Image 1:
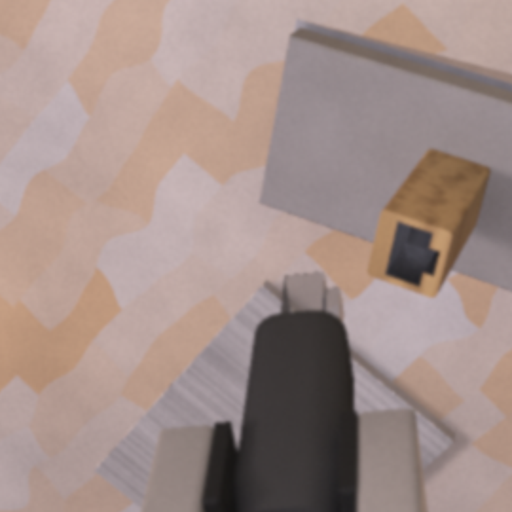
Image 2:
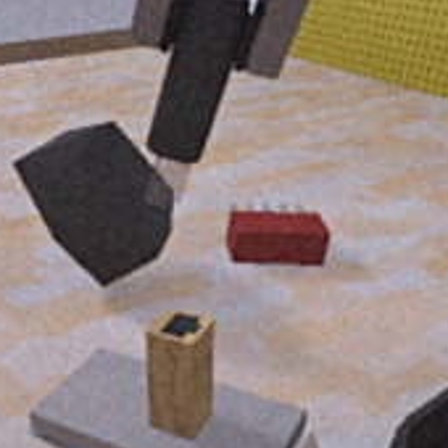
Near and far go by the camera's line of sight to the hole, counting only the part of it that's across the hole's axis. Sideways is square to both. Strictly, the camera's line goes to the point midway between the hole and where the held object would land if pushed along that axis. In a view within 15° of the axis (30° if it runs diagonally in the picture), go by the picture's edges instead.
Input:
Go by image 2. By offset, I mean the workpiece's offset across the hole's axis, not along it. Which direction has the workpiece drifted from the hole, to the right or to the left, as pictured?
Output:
It has drifted to the left.
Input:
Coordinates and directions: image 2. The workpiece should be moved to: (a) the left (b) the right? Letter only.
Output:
b
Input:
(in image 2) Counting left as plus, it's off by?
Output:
4.7 mm
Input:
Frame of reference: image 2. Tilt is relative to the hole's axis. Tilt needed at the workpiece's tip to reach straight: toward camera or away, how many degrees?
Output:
Toward, 11°
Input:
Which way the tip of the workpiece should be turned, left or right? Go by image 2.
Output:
It should be turned to the right.
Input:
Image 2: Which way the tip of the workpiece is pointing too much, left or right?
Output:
It points too much to the left.
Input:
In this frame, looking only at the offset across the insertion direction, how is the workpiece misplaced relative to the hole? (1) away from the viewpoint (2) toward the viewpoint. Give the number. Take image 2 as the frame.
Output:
1
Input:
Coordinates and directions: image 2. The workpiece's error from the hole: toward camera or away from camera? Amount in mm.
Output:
Away from camera, 8.8 mm.
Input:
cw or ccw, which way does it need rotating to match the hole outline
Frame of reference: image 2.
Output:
cw
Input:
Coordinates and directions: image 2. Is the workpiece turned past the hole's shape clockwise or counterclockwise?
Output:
counterclockwise
